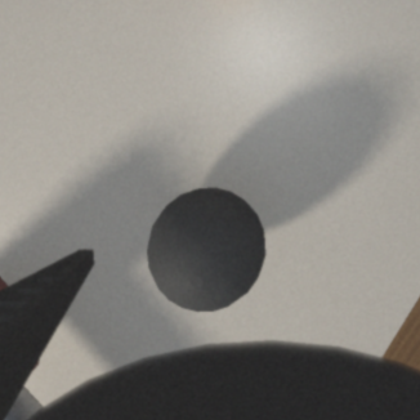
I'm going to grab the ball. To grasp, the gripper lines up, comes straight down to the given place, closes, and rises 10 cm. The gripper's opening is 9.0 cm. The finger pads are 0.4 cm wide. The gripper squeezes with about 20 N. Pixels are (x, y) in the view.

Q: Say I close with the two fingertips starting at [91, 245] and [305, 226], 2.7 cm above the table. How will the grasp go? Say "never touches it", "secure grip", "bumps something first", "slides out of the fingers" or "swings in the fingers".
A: secure grip
